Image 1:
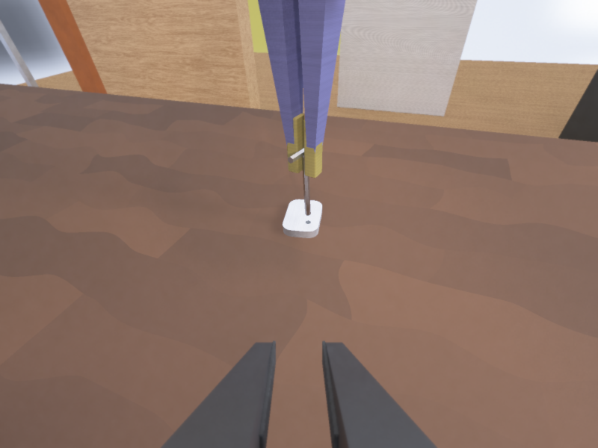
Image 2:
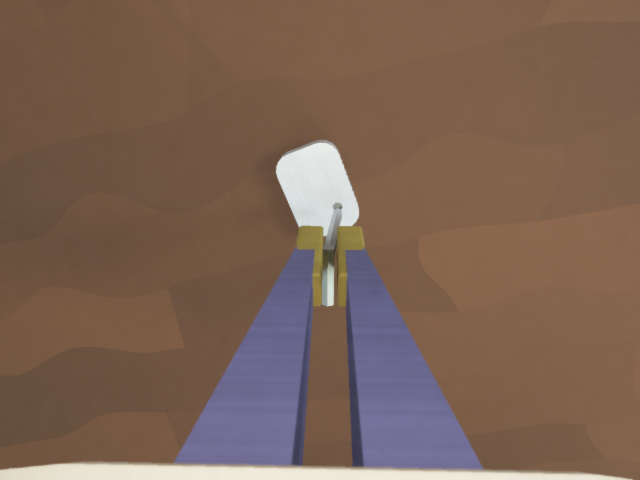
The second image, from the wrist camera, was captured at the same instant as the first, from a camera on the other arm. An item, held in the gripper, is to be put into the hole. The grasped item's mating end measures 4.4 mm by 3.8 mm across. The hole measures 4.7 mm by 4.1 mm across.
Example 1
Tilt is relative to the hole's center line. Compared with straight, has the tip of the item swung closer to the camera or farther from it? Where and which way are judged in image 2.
farther
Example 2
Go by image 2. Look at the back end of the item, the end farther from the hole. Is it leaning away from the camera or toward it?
Toward it
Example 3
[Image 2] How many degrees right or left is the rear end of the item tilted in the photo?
4° left.
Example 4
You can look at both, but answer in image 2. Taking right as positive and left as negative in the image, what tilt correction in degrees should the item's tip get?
-4°
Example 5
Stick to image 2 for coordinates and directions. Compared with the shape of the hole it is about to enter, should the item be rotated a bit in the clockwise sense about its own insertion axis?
No
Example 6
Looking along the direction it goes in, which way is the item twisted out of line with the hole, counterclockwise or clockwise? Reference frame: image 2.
It's twisted 21° clockwise out of line.
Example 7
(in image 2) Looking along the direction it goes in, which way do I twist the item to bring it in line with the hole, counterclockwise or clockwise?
Twist it 21° counterclockwise.
